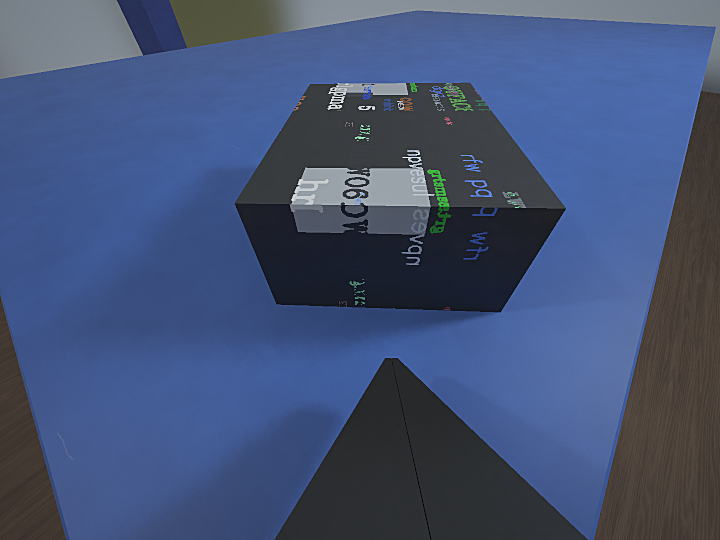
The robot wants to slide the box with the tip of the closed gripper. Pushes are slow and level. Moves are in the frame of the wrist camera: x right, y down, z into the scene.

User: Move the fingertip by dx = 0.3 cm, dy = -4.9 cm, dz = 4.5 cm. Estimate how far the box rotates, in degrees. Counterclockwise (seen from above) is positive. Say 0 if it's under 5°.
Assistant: 0

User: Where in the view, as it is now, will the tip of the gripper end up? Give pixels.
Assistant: (388, 257)
